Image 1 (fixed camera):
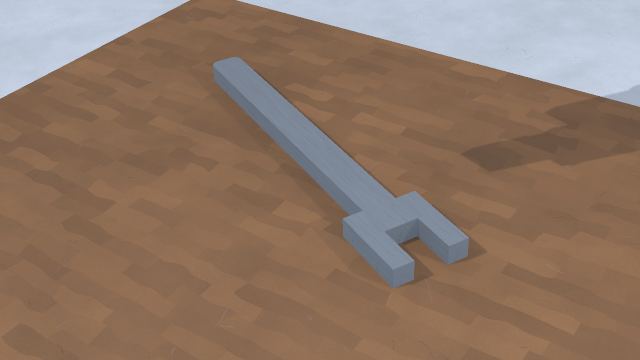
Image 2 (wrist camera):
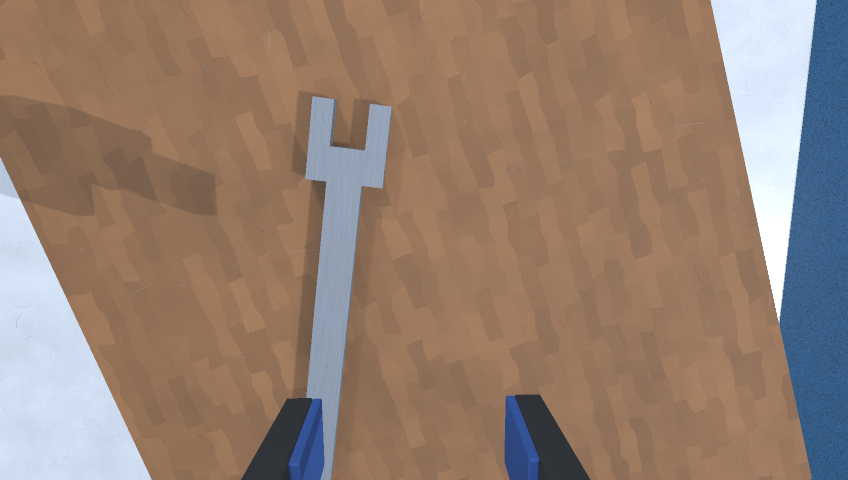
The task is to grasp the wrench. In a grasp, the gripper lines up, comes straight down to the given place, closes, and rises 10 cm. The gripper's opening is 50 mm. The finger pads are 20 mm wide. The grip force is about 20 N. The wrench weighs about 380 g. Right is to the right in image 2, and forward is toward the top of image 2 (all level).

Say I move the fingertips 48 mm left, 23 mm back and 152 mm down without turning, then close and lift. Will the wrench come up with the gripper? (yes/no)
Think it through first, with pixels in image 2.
Open fingertips: (280, 325) and (371, 324)
Their height above the table: 7 mm
Way in: clear.
The fingers overlap it by 4 mm from their tips.
Width at the pads: 20 mm
Once gripped, the pads press on it head-on.
Weight: about 380 g
Center of mass: (334, 286), 21 mm horizontally from the middle of where it's gripped
The pads can hold that.
Answer: yes
